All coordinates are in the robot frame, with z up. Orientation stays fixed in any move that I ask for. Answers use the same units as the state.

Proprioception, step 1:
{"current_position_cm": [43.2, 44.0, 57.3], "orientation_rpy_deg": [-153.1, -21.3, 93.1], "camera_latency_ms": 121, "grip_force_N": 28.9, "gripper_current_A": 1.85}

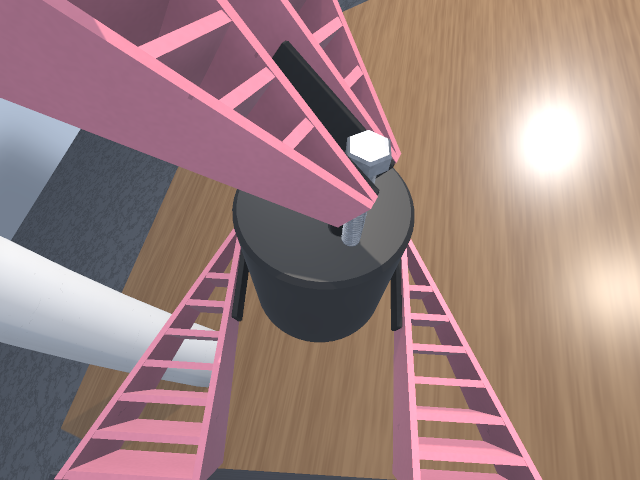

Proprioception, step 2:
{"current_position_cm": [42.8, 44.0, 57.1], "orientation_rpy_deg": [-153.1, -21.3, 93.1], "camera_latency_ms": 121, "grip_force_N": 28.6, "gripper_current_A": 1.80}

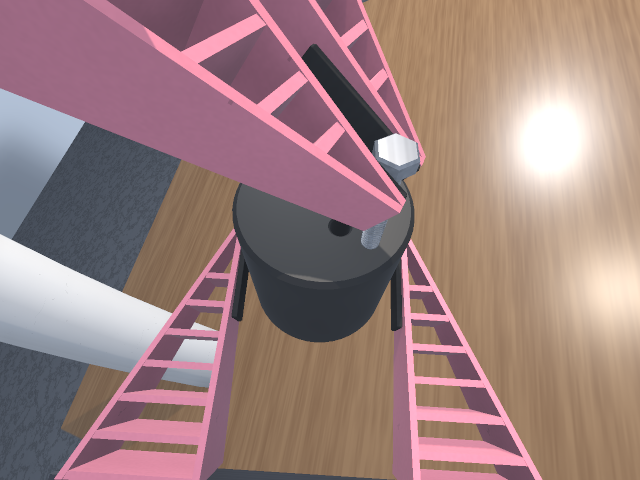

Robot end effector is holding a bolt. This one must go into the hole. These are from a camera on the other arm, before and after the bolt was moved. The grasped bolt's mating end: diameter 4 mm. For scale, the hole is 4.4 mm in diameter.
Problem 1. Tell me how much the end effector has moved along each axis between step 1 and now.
[-0.4, 0.0, -0.2]
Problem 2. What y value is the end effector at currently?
44.0 cm
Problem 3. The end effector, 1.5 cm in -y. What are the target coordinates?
[42.8, 42.5, 57.1]
